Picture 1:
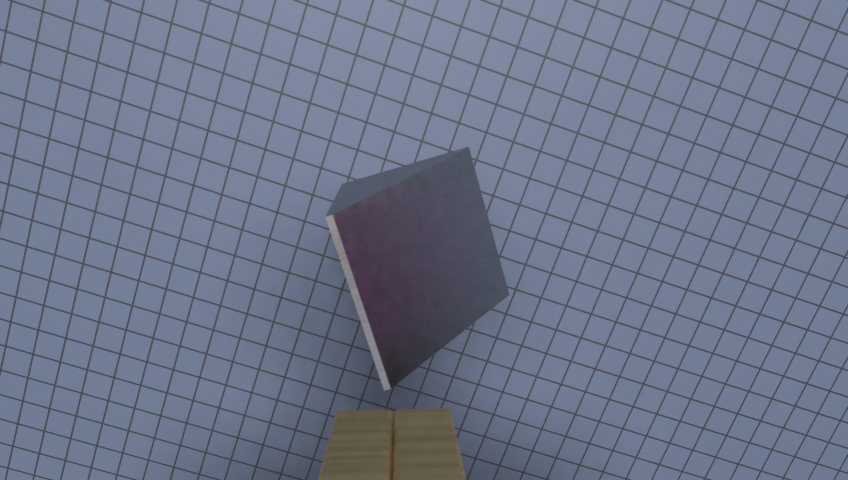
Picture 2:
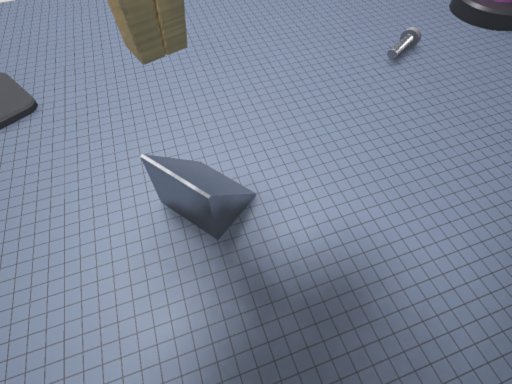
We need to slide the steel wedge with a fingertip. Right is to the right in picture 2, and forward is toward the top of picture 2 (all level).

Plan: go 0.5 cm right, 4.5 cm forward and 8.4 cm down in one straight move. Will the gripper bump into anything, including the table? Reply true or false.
false
